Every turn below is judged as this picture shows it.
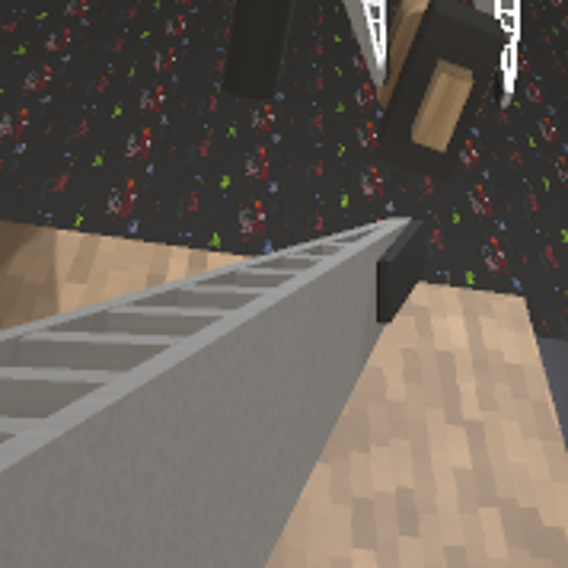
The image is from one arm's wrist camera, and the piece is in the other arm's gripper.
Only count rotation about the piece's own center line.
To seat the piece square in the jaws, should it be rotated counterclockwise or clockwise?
counterclockwise
